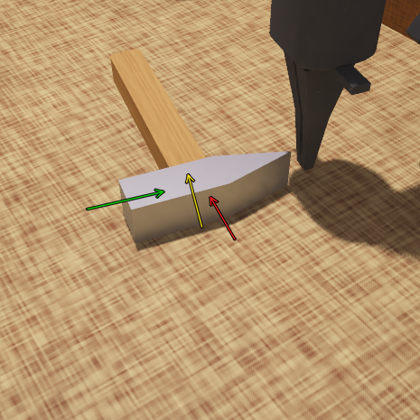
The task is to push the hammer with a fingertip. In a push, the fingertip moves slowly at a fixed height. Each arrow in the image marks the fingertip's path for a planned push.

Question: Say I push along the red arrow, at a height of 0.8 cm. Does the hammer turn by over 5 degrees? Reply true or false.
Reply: true
